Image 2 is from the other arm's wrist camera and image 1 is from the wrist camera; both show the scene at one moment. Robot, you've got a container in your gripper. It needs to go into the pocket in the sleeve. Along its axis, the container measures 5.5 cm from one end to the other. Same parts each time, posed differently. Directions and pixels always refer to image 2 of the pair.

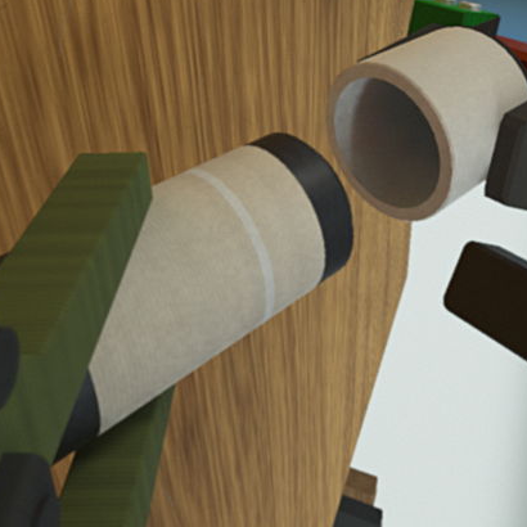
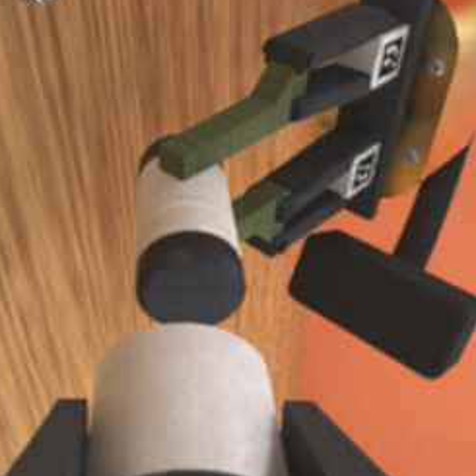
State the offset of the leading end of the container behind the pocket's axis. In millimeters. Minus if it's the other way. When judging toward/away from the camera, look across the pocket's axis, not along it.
0.7

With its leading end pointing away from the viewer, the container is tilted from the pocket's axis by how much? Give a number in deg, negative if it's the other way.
0

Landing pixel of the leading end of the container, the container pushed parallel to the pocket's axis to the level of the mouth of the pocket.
[198, 384]

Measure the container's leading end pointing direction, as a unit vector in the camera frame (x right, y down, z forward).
[-0.02, 0.55, -0.83]

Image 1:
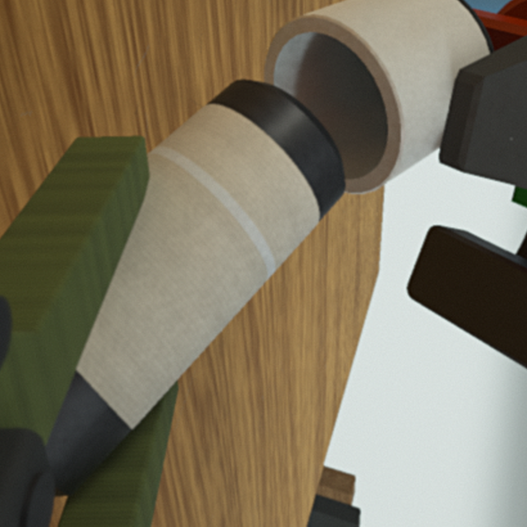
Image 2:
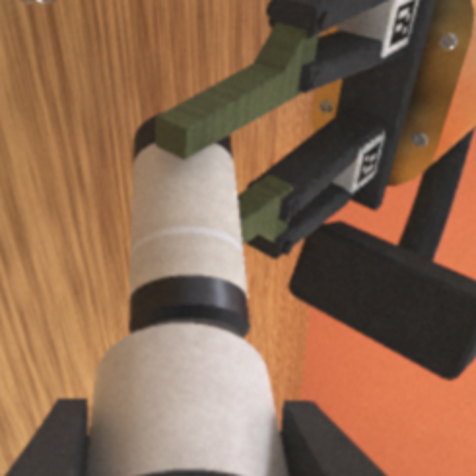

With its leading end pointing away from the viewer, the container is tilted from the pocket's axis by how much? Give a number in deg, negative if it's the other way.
20

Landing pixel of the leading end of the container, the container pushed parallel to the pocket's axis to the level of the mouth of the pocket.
[192, 382]

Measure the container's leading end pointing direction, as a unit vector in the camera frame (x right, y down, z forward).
[-0.02, 0.80, -0.60]

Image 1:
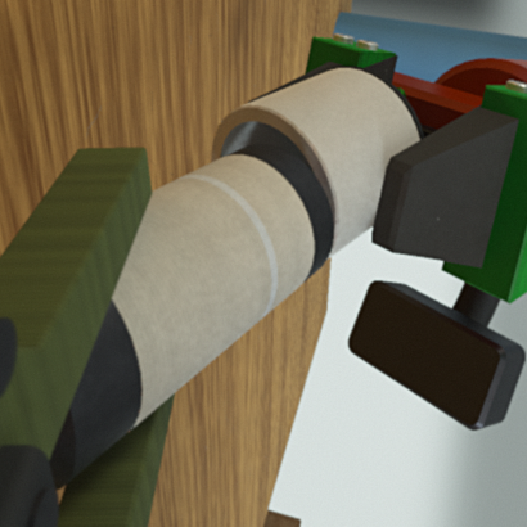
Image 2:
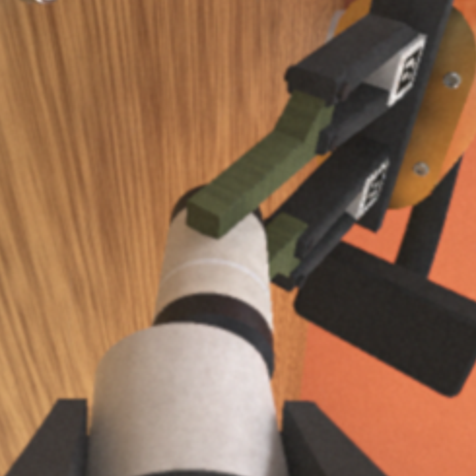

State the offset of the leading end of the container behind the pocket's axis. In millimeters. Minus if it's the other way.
0.7

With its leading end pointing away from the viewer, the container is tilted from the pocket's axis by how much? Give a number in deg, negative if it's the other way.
-5

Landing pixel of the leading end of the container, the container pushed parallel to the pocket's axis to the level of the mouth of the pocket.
[211, 383]

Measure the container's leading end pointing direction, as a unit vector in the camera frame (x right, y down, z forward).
[-0.15, 0.48, -0.86]

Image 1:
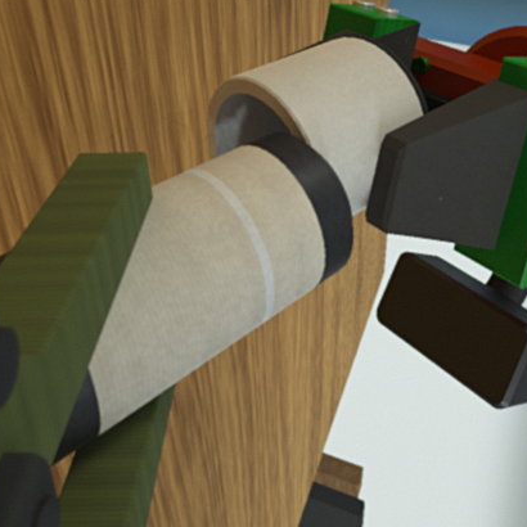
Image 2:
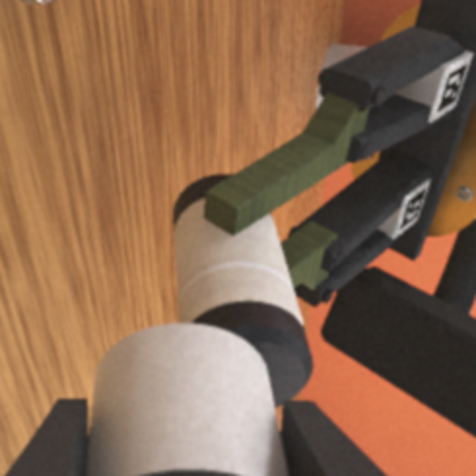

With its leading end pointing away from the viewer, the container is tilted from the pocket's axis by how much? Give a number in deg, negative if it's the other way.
0

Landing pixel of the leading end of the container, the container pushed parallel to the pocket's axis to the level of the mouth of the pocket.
[248, 380]

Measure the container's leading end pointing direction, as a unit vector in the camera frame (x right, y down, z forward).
[-0.02, 0.55, -0.83]

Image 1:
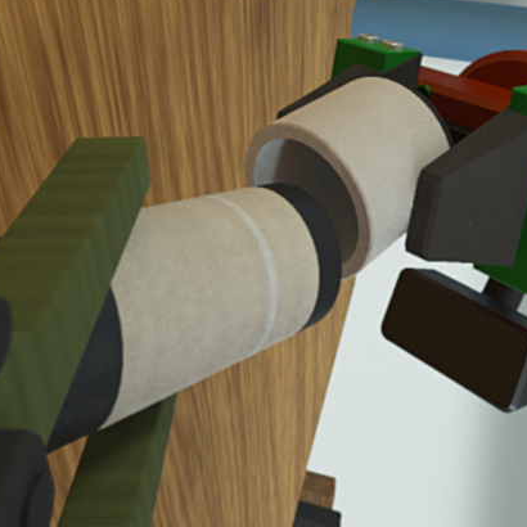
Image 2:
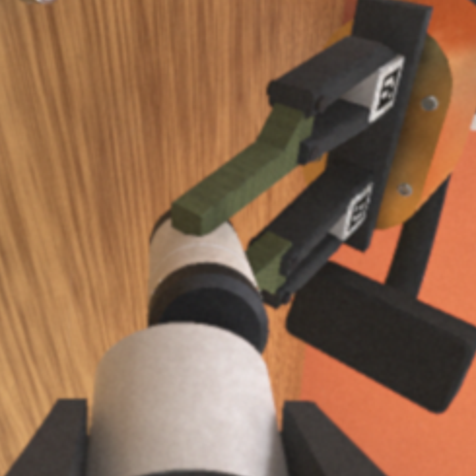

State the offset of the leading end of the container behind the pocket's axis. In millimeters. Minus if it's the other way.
-1.7

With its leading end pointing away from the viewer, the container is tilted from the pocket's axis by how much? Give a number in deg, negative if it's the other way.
-19

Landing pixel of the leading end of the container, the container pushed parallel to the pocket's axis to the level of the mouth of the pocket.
[213, 375]

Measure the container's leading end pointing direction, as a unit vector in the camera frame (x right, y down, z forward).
[-0.04, 0.25, -0.97]
